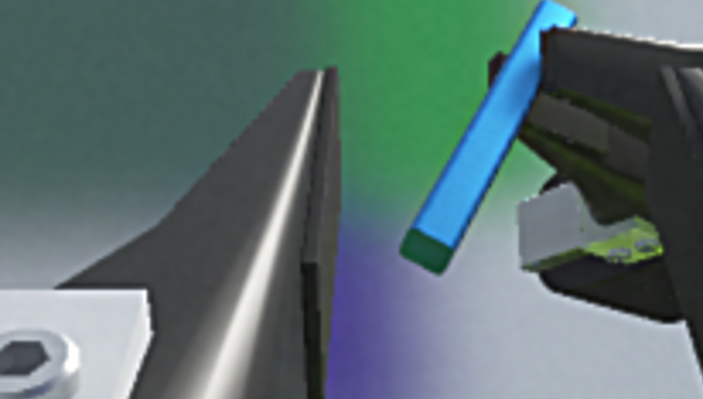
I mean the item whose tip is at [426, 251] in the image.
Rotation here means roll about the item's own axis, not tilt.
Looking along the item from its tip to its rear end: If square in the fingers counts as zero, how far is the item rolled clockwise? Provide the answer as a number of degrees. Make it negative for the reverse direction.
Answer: -28
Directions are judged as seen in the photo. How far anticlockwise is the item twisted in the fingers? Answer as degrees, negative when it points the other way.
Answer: 28
